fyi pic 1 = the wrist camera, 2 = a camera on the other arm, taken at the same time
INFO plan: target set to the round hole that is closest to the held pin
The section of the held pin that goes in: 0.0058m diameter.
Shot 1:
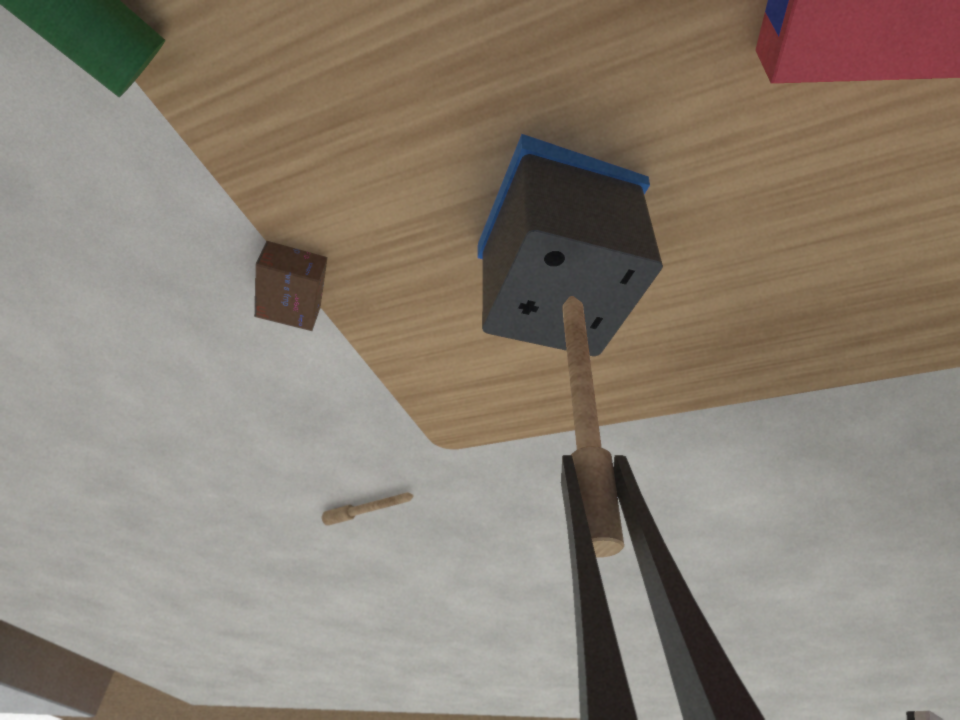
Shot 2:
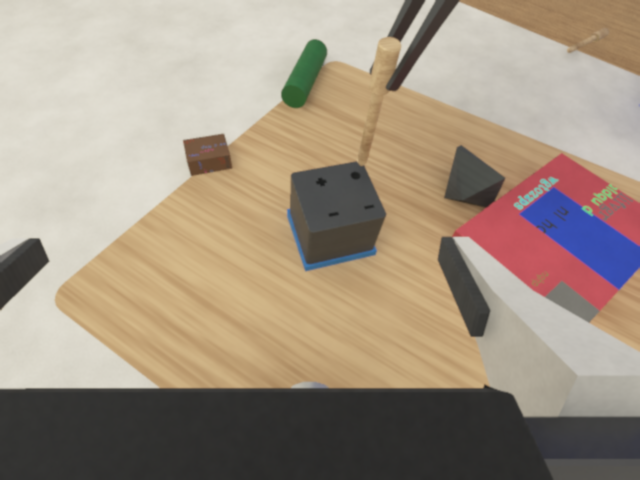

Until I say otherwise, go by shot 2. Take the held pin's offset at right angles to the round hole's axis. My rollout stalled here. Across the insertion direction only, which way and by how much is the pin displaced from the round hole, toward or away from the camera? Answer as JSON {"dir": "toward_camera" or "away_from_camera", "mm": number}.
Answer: {"dir": "toward_camera", "mm": 4}
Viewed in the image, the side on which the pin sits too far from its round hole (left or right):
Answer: Right
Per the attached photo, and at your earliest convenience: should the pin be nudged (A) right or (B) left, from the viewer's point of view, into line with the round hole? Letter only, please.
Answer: B
